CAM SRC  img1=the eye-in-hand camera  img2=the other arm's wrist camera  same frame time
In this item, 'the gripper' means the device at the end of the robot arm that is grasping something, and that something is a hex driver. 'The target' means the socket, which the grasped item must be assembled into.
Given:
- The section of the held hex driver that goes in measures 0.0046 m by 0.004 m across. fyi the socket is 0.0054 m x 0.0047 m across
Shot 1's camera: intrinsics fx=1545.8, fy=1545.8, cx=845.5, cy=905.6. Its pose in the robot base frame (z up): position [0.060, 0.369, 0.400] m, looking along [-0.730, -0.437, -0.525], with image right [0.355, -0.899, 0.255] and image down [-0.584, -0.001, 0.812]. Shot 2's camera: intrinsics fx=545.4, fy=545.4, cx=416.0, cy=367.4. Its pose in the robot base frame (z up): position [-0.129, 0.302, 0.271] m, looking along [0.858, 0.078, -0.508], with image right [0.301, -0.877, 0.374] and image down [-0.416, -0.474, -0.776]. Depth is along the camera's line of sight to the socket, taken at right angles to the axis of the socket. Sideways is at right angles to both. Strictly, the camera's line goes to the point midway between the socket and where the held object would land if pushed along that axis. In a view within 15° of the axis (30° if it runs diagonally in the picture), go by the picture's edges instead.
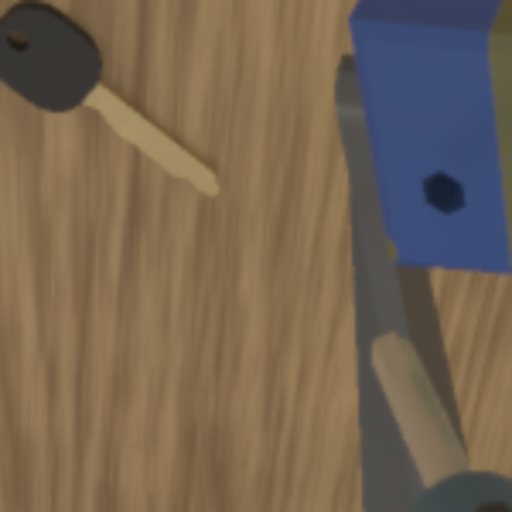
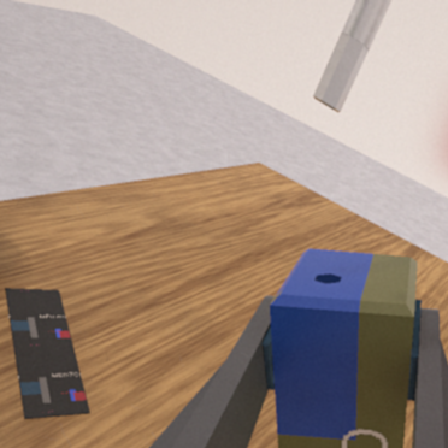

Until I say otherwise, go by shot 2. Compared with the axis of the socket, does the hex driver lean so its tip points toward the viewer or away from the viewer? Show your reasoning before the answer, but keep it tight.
If it were straight, the hex driver would be seen about 85° from end-on
It's seen about 91° from end-on
Its back end leans 91 - 85 = 6° away from the viewer, so its tip points toward the viewer
So: Toward
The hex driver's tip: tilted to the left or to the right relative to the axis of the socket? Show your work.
Tip at (326, 105)
10 mm back along its center line: (355, 41)
If it were straight, that would be at (325, 30)
The difference has a component of 29.7 px to the right
At about 6.83 px/mm, that's 29.7 / 6.83 = 4.3 mm
Its back end leans asin(4.3 / 10) = 25° that way, so its tip points to the left
So: Left
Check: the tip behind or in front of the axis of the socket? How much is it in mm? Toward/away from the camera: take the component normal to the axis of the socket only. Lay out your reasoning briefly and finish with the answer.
Shot 2: tip at (326, 105), socket at (328, 278)
Shot 1: tip at (391, 351), socket at (444, 193)
Let g be the gap along the axis, d the offset away from shot 2's camera, and s the offset to the right in shot 2
s ≈ -0.2 mm
In shot 2 it looks 26.6 mm out along the axis: 0.93 g + 0.36 d = 26.6
In shot 1 it looks 16.8 mm out along the axis: 0.53 g - 0.69 d - 0.49 s = 16.8
Solving: g = 29.3 mm, d = -1.7 mm
So: 1.7 mm in front
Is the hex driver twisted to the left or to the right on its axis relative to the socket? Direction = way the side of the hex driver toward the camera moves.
Left
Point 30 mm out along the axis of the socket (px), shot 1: (386, 342)
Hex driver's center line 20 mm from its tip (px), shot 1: (430, 437)
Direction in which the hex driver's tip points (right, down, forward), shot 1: [-0.38, -0.65, 0.65]
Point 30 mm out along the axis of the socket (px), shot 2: (327, 98)
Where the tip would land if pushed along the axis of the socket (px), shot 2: (326, 282)
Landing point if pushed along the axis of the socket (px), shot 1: (446, 207)
